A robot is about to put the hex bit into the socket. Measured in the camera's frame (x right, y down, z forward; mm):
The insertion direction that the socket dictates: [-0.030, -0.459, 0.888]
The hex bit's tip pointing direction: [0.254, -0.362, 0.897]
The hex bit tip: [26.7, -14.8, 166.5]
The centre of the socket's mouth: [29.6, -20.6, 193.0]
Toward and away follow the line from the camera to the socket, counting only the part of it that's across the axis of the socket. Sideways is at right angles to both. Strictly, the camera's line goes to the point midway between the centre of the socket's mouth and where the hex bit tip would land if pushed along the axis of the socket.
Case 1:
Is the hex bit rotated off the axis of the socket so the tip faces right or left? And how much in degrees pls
Right, 12 degrees
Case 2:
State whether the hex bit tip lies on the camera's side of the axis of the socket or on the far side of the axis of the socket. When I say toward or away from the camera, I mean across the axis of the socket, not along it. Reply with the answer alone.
Camera's side
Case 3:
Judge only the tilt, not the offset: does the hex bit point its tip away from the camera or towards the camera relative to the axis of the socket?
Away
